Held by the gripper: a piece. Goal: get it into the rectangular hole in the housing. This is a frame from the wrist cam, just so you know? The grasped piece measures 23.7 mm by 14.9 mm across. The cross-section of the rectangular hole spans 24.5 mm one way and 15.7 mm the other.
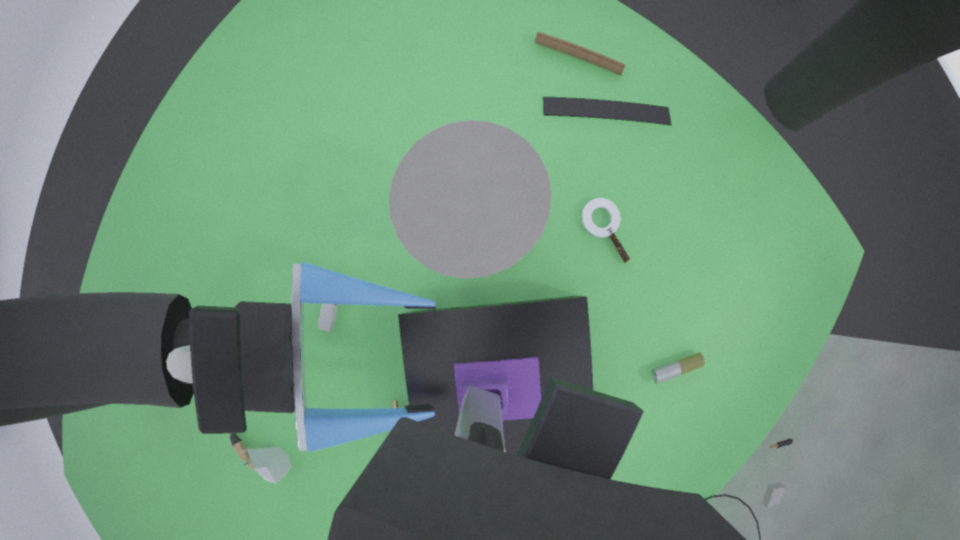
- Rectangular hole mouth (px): [483, 401]
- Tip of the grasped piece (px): [481, 399]
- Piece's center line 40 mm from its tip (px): [479, 420]
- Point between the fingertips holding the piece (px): [478, 442]
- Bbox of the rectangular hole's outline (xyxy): [465, 389, 502, 412]
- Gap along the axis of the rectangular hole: 3.1 mm
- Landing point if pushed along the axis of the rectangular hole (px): [481, 398]
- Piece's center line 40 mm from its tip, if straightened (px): [474, 420]
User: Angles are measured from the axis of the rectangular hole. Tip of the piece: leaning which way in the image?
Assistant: Left
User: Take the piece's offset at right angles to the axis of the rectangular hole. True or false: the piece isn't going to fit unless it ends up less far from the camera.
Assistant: False
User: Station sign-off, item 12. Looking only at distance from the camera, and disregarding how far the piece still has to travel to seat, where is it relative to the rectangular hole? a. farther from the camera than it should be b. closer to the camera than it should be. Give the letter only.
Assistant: b
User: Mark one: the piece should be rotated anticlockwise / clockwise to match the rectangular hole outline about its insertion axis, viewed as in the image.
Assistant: anticlockwise
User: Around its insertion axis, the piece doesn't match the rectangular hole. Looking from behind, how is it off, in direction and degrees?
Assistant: Clockwise by 26°
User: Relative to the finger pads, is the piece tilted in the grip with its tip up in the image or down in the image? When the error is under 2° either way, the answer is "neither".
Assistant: neither
